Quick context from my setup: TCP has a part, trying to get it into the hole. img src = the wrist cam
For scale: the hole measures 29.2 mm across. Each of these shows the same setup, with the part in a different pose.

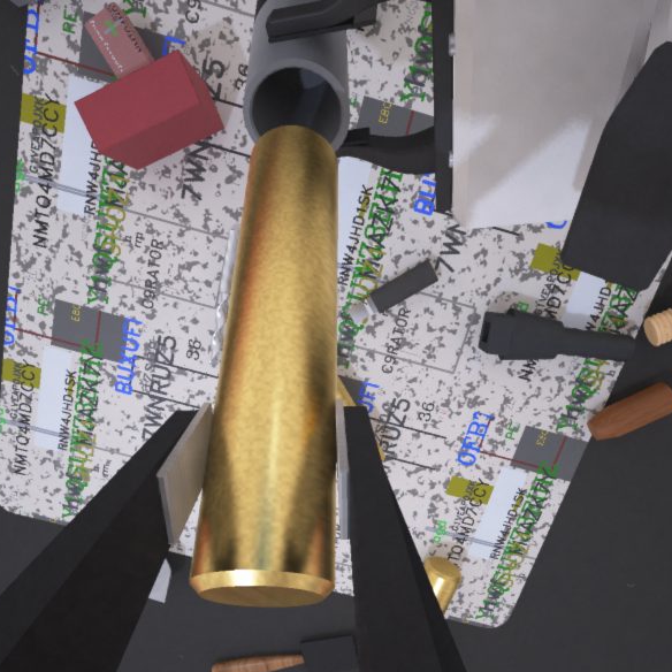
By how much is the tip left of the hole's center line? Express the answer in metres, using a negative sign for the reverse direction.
0.000
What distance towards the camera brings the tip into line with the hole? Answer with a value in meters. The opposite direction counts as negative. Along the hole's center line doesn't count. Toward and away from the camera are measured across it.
-0.001
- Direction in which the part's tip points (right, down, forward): [0.01, -0.87, 0.49]
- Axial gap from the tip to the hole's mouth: 0.026 m

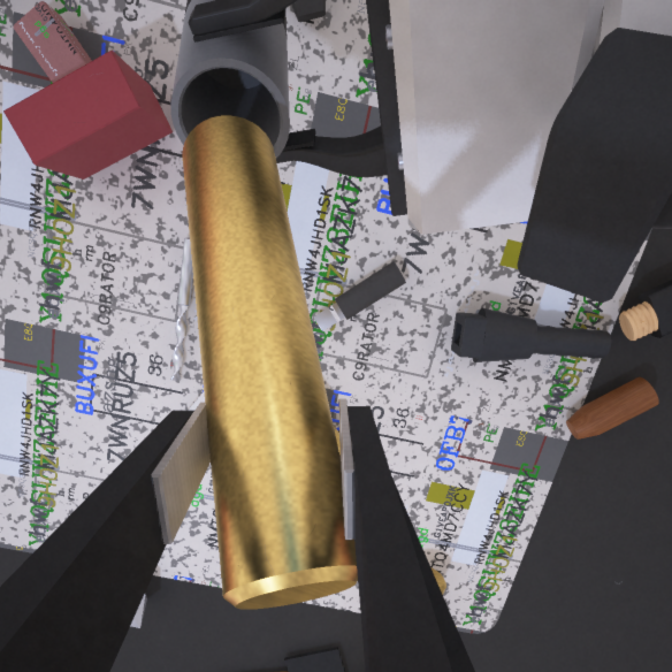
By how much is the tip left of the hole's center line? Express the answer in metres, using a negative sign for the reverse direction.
0.000
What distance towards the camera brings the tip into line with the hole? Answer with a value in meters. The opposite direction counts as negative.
0.002
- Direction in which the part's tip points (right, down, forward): [-0.19, -0.88, 0.44]
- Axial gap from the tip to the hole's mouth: 0.013 m

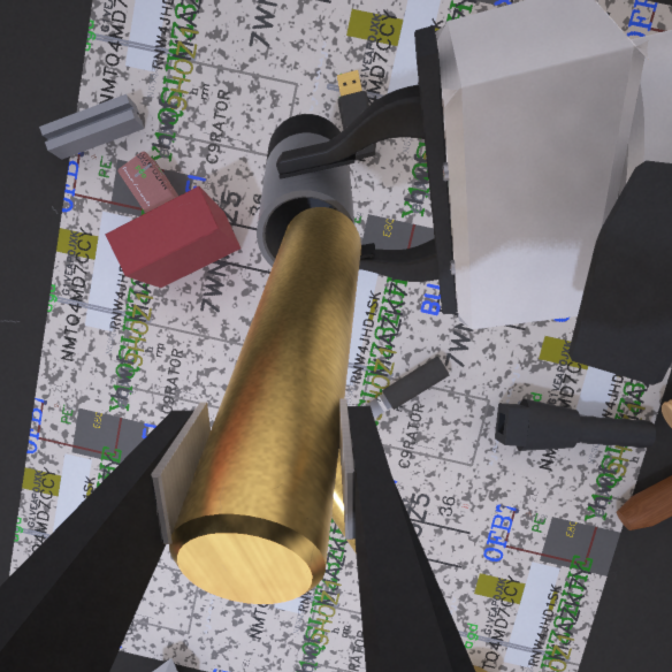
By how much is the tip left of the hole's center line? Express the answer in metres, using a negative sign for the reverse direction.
-0.006
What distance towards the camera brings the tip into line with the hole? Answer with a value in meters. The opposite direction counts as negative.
-0.002
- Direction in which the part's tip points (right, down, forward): [0.09, -0.68, 0.73]
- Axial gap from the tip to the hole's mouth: 0.006 m

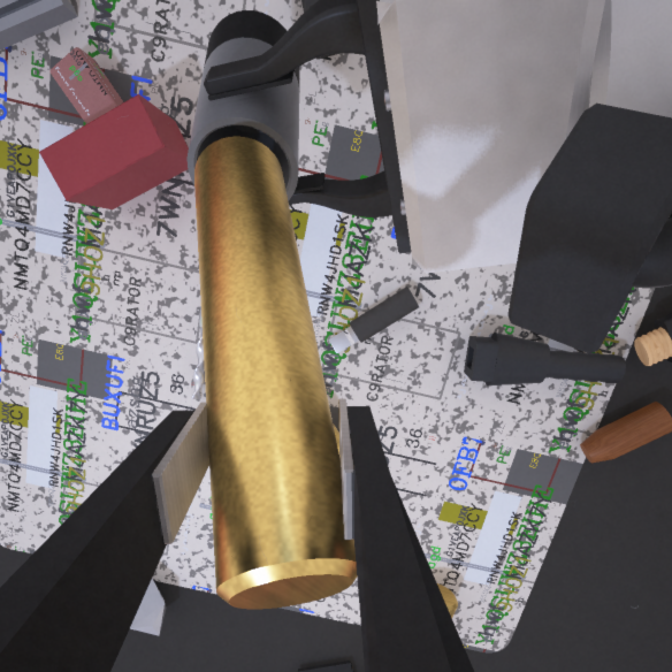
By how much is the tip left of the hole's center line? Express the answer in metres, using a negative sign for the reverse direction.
0.001
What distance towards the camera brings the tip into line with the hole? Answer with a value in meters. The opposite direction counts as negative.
-0.004
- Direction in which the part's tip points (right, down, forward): [-0.17, -0.84, 0.51]
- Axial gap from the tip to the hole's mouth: 0.008 m

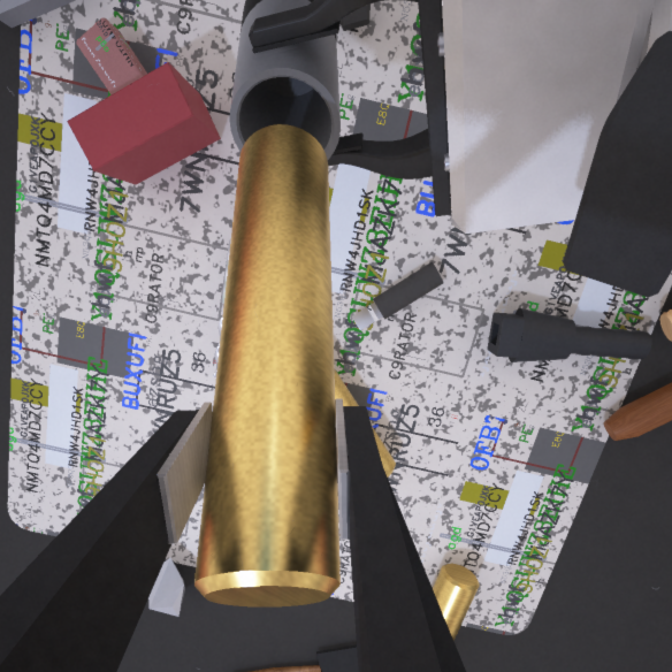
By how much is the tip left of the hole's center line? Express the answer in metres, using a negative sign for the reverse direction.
0.000
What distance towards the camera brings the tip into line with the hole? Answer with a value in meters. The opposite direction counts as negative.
0.000
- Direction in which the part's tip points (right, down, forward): [-0.02, -0.87, 0.48]
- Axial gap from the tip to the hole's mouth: 0.018 m

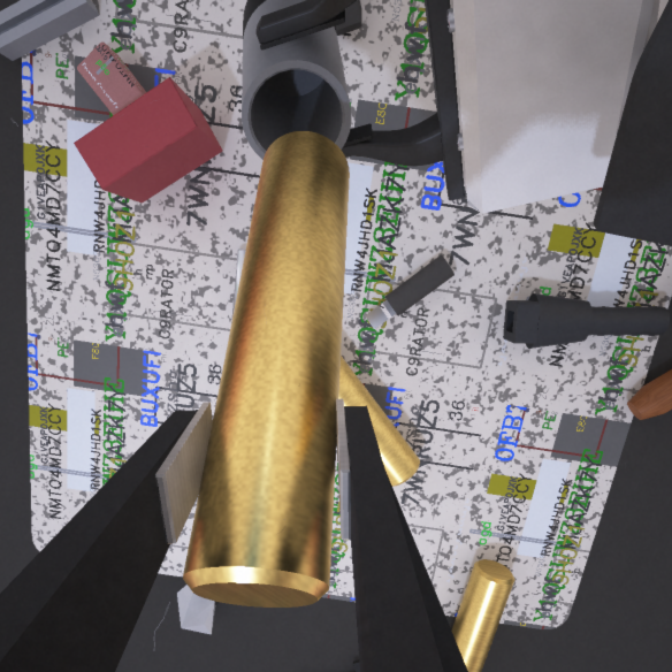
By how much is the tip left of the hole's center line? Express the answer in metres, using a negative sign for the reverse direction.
-0.002
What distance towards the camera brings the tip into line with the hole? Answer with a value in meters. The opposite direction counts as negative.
0.003
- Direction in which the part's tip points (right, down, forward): [0.05, -0.86, 0.50]
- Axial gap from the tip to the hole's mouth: 0.021 m

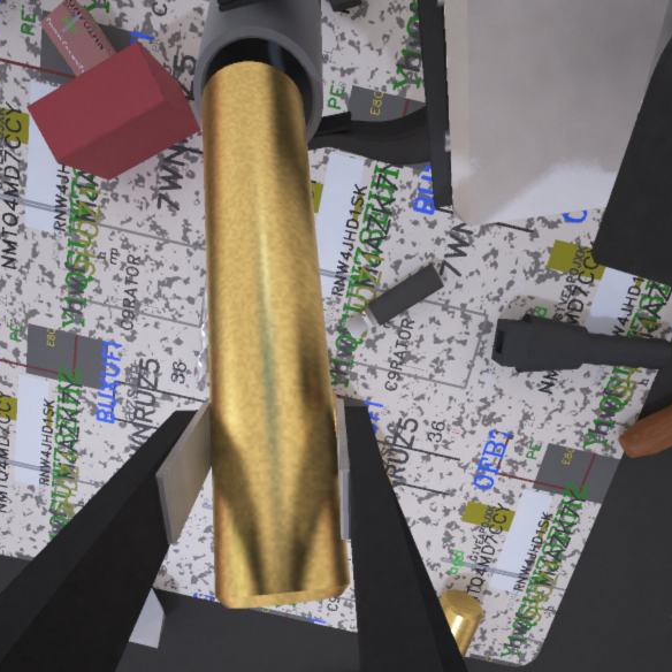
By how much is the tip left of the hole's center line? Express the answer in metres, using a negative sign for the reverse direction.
0.002
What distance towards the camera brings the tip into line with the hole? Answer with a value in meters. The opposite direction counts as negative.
-0.002
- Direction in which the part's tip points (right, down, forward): [-0.09, -0.96, 0.28]
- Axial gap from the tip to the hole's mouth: 0.005 m

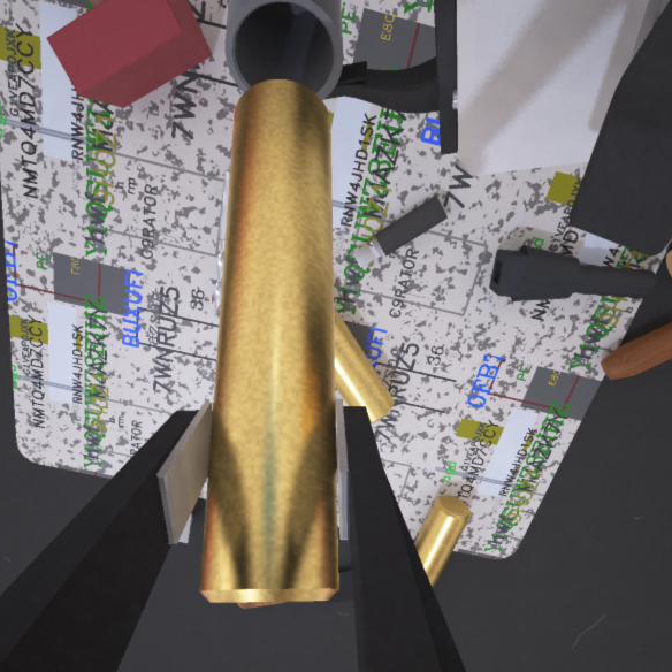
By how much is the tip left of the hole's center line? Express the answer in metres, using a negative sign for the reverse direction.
0.000
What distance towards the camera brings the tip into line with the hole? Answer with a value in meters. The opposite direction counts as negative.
-0.002
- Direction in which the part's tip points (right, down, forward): [-0.01, -0.94, 0.34]
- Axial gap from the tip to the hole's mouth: 0.028 m
